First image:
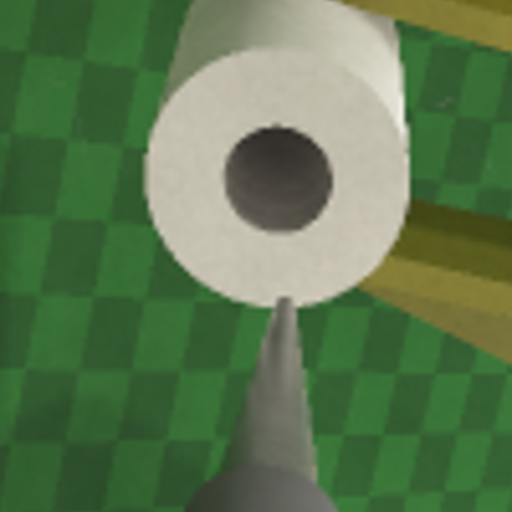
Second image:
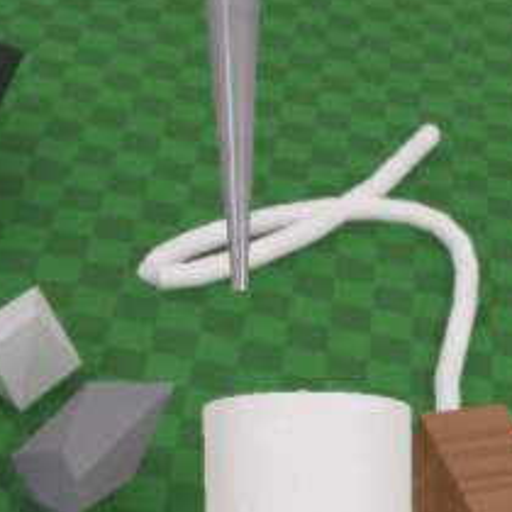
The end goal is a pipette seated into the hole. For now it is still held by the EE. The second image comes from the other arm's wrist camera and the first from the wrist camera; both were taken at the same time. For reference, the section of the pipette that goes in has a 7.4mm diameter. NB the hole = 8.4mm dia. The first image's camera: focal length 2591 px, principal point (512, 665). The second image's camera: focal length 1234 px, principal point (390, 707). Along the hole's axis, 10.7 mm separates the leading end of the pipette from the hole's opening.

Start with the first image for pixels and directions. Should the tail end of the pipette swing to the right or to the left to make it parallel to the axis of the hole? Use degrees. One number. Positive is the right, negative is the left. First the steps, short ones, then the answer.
Tip at (285, 306)
30 mm back along its center line: (270, 448)
If it were straight, that would be at (274, 446)
The difference has a component of 3.5 px to the left
At about 15.75 px/mm, that's 3.5 / 15.75 = 0.2 mm
Its tail end leans asin(0.2 / 30) = 0° that way
Final answer: 0
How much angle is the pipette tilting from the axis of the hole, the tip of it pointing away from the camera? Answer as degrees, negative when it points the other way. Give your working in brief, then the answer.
Tip at (285, 306)
30 mm back along its center line: (270, 448)
If it were straight, that would be at (274, 446)
The difference has a component of 2.6 px further from the camera
At about 14.74 px/mm, that's 2.6 / 14.74 = 0.2 mm
Its tail end leans asin(0.2 / 30) = 0° that way
Final answer: 0
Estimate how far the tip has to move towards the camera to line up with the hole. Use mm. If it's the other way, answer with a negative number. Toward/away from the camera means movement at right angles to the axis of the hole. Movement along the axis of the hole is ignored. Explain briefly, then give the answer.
The first image: tip at (285, 306), hole at (277, 180)
The second image: tip at (239, 291), hole at (307, 409)
Let g be the gap along the axis, d the offset away from the first image's camera, and s the offset to the right in the first image
s ≈ 1.4 mm
In the first image it looks 9.1 mm out along the axis: 0.25 g + 0.97 d - 0.01 s = 9.1
In the second image it looks 11.0 mm out along the axis: 0.99 g + 0.03 d + 0.15 s = 11.0
Solving: g = 10.7 mm, d = 6.6 mm
Final answer: 6.6
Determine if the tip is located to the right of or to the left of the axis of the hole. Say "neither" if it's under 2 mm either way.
neither
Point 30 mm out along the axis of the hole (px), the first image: (266, 295)
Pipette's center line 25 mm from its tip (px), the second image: (232, 21)
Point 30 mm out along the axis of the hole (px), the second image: (302, 95)
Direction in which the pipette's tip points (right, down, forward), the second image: [0.02, 1.00, 0.08]
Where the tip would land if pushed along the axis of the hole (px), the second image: (242, 405)
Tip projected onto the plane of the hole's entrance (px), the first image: (288, 265)
